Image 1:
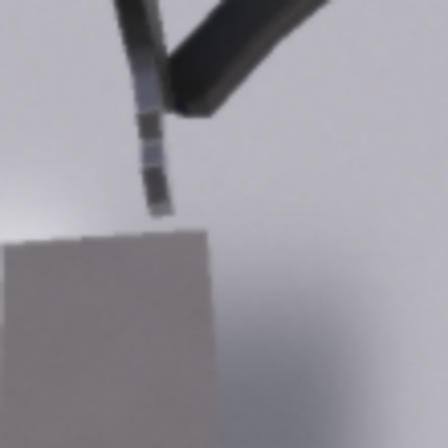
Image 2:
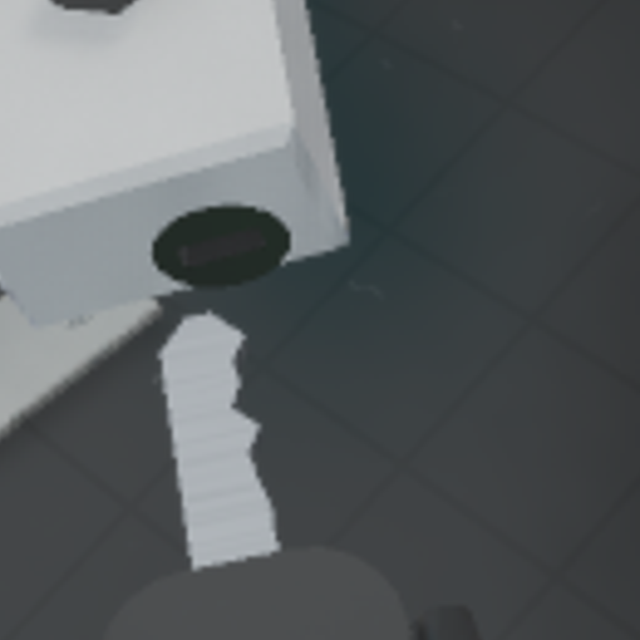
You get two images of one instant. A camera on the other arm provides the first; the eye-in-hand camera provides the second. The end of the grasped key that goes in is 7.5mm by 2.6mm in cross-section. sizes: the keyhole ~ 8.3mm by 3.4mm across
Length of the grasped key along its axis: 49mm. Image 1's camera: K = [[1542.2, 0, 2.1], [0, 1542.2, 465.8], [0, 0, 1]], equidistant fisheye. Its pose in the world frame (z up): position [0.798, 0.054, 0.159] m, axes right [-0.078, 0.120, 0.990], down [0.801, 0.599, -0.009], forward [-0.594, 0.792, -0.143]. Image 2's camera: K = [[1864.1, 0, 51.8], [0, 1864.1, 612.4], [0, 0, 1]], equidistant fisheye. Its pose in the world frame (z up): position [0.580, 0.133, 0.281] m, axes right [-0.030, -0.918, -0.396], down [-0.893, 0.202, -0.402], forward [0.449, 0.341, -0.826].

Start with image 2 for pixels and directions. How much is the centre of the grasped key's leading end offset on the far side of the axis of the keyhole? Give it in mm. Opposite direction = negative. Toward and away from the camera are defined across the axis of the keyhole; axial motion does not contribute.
-8.6

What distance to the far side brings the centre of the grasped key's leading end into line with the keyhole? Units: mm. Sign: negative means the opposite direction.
8.6

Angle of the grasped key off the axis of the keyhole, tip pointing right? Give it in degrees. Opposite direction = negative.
-2

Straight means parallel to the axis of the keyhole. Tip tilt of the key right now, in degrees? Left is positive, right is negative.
+2°

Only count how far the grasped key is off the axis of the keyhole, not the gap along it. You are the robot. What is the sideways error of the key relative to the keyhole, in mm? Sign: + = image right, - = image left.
-2.8 mm

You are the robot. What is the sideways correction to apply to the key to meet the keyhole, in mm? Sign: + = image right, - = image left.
+2.8 mm

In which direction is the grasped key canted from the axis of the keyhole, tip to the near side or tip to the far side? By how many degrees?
2° to the near side

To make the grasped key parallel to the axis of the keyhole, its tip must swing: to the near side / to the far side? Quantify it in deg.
2° to the far side

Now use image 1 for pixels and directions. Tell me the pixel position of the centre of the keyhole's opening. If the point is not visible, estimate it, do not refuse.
x=78, y=305

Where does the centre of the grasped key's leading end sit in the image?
x=160, y=210

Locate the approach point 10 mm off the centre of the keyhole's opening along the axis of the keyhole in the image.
x=78, y=236

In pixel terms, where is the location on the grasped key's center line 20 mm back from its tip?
x=147, y=89

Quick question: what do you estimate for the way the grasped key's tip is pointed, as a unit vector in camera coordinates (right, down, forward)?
[0.01, 0.82, -0.57]

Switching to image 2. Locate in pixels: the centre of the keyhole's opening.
x=221, y=247

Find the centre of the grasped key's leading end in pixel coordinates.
x=200, y=323

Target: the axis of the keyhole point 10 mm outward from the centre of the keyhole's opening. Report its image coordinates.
x=233, y=333

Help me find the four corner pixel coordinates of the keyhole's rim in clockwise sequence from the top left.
x=175, y=249, x=257, y=226, x=267, y=245, x=186, y=267

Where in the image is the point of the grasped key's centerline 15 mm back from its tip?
x=225, y=473

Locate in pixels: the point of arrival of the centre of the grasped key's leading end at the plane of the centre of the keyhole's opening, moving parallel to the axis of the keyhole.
x=184, y=197

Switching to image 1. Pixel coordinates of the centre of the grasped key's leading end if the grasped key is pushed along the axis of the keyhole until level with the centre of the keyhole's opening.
x=165, y=304

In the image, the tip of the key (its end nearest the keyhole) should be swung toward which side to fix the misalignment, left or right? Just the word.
left
